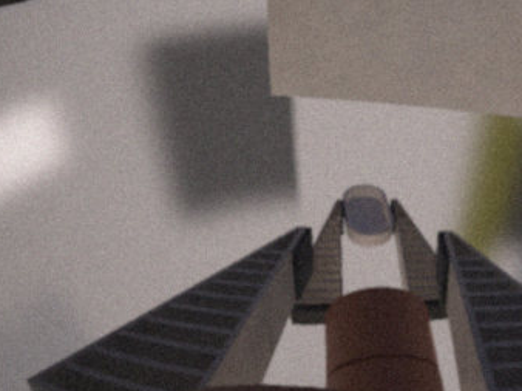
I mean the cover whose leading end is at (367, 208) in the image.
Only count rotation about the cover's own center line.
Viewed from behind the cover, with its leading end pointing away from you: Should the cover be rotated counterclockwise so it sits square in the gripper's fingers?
Yes
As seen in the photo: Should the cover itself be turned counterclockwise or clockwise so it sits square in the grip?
Clockwise
